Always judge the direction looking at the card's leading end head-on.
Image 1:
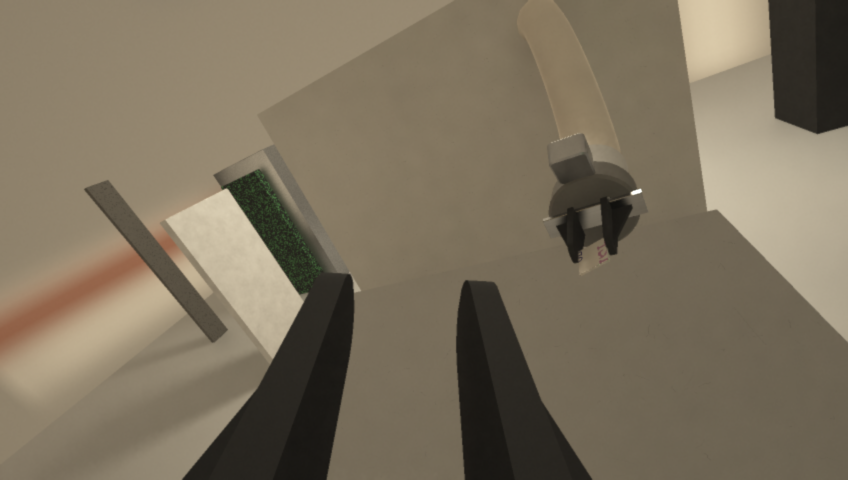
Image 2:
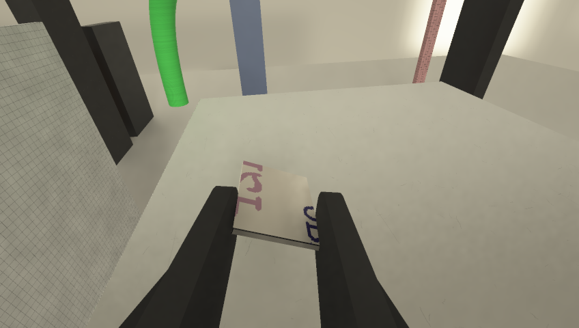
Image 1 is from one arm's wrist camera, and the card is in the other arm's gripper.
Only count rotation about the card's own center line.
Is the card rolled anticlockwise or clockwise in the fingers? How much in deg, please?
16.7° anticlockwise

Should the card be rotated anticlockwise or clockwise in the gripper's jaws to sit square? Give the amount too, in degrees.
16.7° clockwise
